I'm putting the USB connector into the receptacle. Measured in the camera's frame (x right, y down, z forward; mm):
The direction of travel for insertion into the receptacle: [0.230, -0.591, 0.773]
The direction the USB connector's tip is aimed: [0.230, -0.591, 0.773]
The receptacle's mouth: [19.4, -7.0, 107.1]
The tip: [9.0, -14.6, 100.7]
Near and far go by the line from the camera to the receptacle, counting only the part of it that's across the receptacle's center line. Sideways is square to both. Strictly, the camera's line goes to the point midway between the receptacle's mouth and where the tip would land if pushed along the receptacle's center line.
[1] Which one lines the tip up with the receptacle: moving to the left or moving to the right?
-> right

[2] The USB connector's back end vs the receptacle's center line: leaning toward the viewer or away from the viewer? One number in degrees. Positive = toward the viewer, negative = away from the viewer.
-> 0

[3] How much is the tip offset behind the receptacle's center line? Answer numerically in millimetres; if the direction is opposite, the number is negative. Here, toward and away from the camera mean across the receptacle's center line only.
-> -8.6
